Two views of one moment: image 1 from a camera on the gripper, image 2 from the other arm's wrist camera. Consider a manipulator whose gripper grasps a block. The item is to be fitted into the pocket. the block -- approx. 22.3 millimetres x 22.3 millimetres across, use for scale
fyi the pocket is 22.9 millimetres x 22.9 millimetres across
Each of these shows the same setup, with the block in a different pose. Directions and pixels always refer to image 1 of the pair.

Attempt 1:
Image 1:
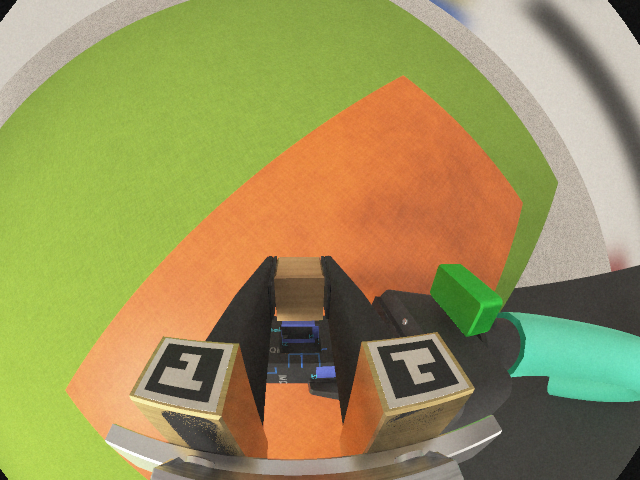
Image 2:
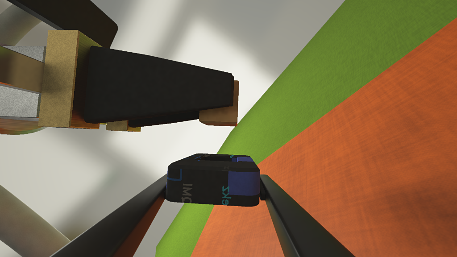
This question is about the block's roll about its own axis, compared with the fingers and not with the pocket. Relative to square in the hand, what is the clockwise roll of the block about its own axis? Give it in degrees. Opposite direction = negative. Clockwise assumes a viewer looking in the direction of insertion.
0
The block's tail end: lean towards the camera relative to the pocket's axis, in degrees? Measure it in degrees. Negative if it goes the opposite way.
0
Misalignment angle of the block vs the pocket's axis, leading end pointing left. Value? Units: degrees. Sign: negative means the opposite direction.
0
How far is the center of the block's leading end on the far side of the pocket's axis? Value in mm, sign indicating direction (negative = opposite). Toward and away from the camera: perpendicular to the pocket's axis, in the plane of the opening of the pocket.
0
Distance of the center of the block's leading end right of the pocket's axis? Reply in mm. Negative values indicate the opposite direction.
0

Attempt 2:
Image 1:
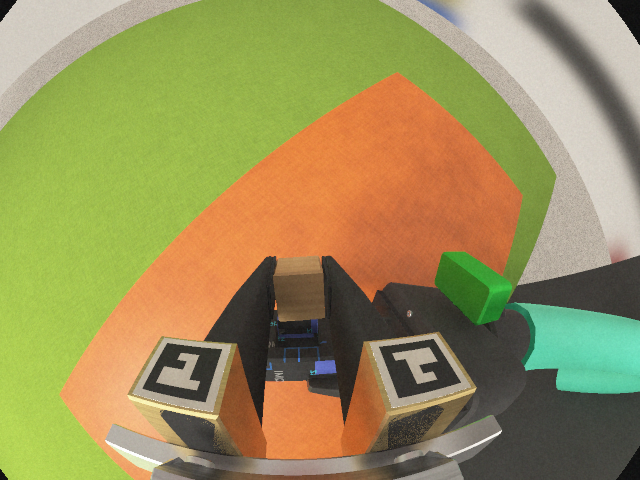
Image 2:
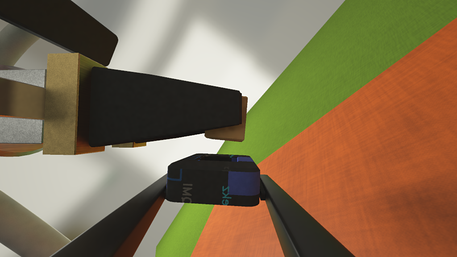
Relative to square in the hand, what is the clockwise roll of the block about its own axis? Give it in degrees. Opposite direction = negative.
0
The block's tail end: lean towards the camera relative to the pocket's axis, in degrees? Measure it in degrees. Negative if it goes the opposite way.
-3
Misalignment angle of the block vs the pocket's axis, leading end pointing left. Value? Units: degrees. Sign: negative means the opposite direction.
-2
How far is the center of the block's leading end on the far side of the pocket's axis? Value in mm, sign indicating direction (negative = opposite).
+4
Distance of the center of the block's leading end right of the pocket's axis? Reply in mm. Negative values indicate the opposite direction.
+3

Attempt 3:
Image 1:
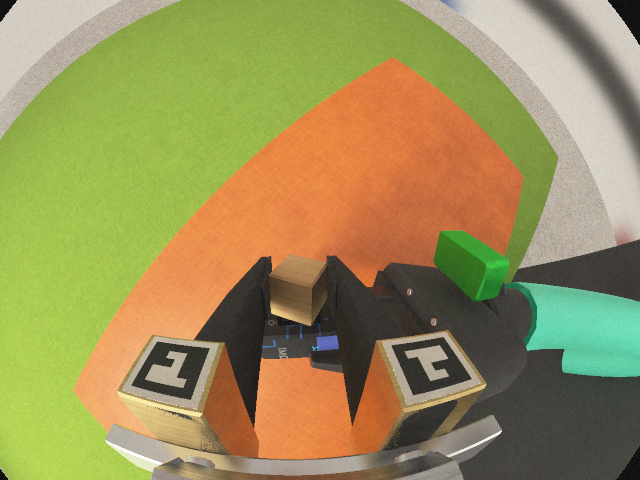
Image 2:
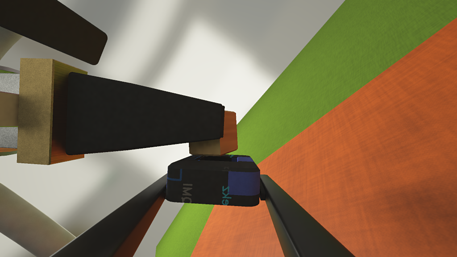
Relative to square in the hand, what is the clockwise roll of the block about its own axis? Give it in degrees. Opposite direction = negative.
+25
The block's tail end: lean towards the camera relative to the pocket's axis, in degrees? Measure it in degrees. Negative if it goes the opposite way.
+5
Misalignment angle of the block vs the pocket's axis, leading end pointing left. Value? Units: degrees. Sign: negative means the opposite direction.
+4
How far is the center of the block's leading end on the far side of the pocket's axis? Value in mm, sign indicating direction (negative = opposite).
-3
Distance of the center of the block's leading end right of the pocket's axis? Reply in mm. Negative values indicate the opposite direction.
0

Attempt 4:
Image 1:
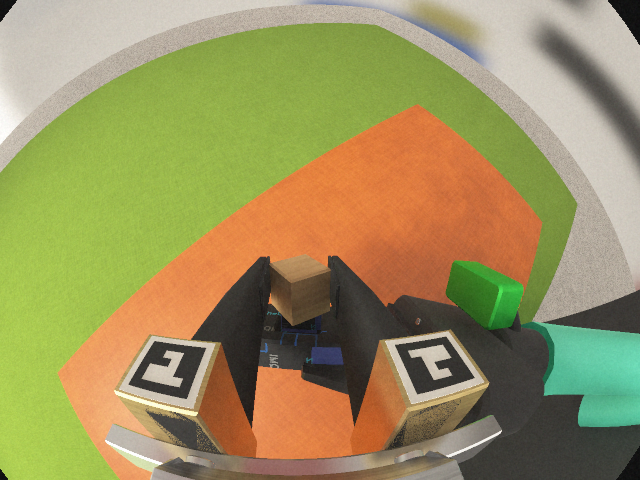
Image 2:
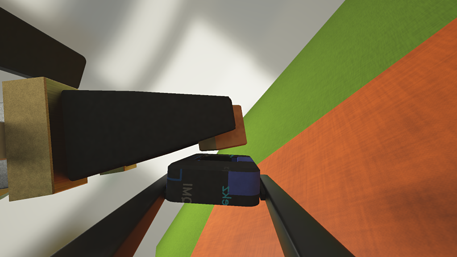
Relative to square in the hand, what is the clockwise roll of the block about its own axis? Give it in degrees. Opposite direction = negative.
-32
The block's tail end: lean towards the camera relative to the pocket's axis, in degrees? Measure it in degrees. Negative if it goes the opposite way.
+11
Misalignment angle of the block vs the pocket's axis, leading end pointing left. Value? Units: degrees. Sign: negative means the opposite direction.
-1
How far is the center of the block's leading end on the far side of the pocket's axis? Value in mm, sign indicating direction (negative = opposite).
+2
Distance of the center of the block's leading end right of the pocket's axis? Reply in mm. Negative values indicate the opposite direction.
0
